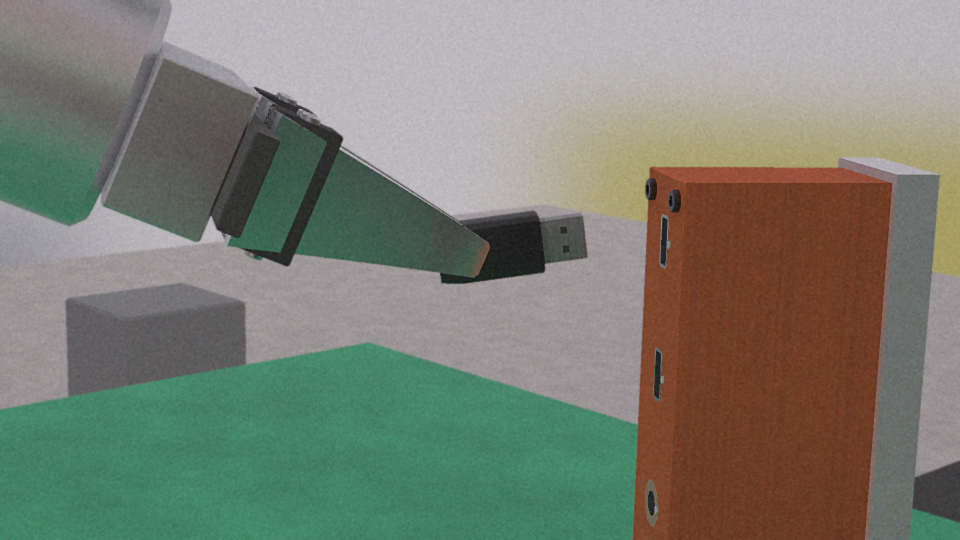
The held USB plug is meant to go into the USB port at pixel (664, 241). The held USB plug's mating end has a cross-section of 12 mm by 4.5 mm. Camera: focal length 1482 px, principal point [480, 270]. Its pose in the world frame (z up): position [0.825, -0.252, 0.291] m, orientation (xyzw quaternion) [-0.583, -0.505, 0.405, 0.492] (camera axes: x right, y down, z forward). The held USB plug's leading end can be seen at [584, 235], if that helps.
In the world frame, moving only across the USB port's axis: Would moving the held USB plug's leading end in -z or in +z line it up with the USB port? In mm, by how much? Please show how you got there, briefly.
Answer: Move down in the image ≈ 1.7 mm, along [0.17, 0.00, -0.99]
Move away from the camera ≈ -12.8 mm, along [-0.99, 0.00, -0.17]
z: 1.7 × -0.99 + -12.8 × -0.17 = 0.5 mm
Final answer: +z, 0.5 mm

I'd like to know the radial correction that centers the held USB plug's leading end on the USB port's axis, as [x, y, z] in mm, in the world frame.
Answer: [12.9, 0.0, 0.5]

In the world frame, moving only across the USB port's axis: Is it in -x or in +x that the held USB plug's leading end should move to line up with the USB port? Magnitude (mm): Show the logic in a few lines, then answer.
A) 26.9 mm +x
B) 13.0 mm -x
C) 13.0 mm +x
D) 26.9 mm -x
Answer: Move down in the image ≈ 1.7 mm, along [0.17, 0.00, -0.99]
Move away from the camera ≈ -12.8 mm, along [-0.99, 0.00, -0.17]
x: 1.7 × 0.17 + -12.8 × -0.99 = 13.0 mm
Final answer: C

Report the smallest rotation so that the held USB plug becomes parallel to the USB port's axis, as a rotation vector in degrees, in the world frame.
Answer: [-9, 0, 6]

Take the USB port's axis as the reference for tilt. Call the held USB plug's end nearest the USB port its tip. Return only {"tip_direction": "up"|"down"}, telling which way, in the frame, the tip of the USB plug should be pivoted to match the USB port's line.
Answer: {"tip_direction": "down"}

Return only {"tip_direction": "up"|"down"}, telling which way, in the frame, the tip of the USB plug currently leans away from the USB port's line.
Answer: {"tip_direction": "up"}

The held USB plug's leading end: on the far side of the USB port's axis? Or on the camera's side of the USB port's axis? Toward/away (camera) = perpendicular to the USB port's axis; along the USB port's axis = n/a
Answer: Far side

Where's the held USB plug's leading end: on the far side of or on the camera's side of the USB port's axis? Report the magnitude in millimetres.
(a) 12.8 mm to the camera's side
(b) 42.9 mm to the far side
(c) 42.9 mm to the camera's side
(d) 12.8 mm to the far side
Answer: d

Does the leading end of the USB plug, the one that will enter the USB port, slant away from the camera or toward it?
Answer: toward

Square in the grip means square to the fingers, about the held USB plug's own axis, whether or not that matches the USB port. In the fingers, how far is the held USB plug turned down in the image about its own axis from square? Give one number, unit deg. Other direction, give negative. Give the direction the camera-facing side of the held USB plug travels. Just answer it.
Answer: -1

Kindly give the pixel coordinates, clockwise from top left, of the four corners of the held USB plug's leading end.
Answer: [581, 212], [583, 215], [588, 258], [586, 254]

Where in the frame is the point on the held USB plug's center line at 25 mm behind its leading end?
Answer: [493, 247]

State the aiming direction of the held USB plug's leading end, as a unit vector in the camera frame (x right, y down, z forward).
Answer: [0.99, -0.14, 0.03]

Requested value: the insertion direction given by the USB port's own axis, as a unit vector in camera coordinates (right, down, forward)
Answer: [0.99, -0.01, 0.16]

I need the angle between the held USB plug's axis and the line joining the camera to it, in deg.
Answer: 84 degrees

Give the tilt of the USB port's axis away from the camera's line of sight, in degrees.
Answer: 73 degrees

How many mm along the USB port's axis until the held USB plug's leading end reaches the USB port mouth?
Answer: 18.6 mm

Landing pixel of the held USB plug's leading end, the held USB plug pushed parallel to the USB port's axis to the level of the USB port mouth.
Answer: [650, 234]

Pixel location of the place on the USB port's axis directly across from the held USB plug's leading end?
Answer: [595, 241]
